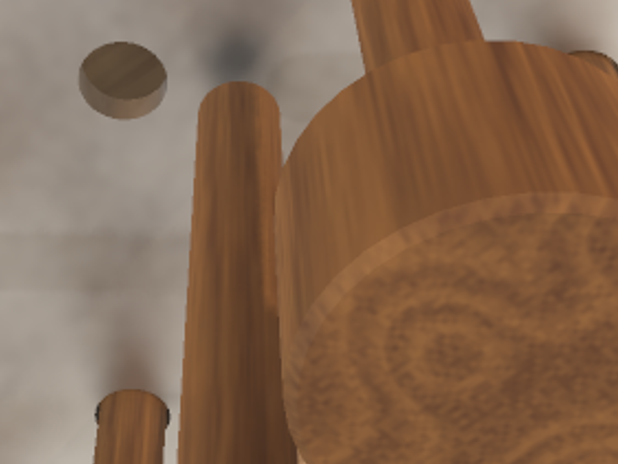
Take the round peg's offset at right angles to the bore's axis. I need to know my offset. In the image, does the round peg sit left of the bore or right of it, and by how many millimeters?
Right of it, 10.0 mm
